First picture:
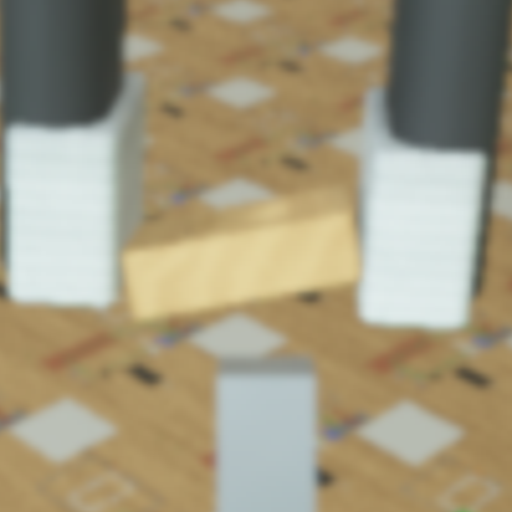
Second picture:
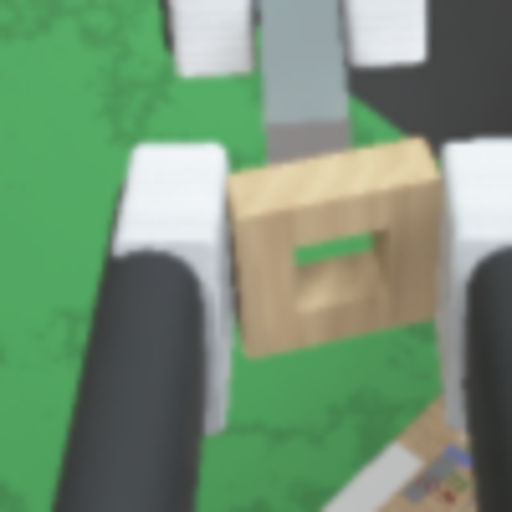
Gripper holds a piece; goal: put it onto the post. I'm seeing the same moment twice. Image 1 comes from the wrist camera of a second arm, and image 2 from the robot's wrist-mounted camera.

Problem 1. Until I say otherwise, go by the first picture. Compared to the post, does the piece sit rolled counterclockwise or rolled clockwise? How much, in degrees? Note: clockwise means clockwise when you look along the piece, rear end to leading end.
0°

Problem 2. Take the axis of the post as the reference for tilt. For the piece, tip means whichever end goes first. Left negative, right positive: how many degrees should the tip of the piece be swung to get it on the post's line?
-10°

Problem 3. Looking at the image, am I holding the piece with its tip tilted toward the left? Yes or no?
No

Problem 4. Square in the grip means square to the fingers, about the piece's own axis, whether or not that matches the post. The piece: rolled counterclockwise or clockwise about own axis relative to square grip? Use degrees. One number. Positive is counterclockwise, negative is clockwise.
1

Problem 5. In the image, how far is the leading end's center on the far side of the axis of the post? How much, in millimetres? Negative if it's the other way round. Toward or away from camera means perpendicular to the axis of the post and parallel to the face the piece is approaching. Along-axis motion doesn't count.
4.2

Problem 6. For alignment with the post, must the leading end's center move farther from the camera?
No
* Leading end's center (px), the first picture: x=251, y=281
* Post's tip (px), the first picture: x=266, y=365
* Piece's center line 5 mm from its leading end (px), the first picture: x=242, y=234
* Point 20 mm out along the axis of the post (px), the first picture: x=266, y=169
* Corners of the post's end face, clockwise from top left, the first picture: x=219, y=355, x=312, y=355, x=315, y=376, x=216, y=376
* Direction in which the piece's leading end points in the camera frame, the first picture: [0.18, 0.96, 0.22]
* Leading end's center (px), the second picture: x=327, y=227
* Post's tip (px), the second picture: x=308, y=151
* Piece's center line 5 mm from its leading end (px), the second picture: x=337, y=259
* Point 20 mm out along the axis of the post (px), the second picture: x=318, y=285
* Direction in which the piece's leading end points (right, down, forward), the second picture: [-0.26, -0.58, 0.77]
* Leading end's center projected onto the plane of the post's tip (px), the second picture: x=322, y=176
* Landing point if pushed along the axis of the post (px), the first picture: x=251, y=356

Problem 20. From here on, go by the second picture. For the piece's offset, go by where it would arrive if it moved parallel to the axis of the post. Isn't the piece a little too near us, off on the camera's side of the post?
No
